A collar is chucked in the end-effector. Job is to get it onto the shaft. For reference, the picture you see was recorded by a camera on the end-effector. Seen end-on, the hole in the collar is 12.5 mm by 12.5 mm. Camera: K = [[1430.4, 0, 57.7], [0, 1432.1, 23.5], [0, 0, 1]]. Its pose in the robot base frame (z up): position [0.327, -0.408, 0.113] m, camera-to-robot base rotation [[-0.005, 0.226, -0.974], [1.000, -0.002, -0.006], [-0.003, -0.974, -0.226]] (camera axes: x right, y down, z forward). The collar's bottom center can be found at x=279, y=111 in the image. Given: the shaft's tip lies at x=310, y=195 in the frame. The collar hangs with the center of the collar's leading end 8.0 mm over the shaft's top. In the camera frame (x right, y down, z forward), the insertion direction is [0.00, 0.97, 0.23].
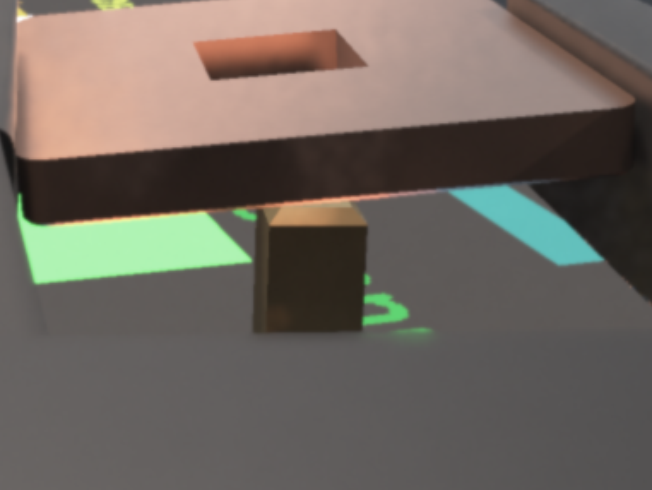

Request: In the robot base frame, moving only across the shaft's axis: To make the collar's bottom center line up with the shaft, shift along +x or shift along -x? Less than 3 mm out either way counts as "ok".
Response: ok

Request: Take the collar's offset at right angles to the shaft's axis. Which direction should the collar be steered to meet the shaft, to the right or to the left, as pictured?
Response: It should be steered to the right.

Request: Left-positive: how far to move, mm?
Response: -2.9 mm

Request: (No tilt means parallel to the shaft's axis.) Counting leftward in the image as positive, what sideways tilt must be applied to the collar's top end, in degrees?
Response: -5°

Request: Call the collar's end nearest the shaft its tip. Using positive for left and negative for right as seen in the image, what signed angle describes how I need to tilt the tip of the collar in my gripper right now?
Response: 5°

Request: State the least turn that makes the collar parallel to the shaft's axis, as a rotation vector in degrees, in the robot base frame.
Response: [-5, 0, 0]

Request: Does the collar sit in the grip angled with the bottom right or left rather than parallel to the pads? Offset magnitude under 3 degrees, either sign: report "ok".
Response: right

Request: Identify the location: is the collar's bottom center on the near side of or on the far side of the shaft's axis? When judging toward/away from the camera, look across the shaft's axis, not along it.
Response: near side

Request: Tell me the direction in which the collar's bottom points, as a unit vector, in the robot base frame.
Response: [-0.01, 0.08, -1.00]

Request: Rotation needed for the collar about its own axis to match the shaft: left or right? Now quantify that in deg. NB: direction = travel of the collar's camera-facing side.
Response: left, 2 degrees

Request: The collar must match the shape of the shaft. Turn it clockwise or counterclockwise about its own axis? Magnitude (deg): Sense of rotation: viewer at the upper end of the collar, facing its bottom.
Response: clockwise, 2 degrees

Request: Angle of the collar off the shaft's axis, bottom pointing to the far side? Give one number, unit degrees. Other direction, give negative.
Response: 1

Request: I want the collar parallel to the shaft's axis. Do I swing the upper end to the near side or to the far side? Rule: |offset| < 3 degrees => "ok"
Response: ok

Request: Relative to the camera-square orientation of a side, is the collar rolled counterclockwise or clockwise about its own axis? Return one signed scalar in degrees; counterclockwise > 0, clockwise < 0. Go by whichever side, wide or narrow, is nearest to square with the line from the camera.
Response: 9

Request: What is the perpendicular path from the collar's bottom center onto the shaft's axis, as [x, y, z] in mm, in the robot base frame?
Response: [-1.8, 3.2, 0.0]
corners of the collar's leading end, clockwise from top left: x=22, y=67, x=460, y=28, x=644, y=175, x=21, y=231
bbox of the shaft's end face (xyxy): [271, 183, 352, 207]
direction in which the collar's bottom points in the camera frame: [0.09, 0.97, 0.23]
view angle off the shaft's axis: 70 degrees
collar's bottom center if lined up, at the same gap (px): x=314, y=105
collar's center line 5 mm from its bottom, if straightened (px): x=281, y=53
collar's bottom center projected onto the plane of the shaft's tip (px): x=276, y=202
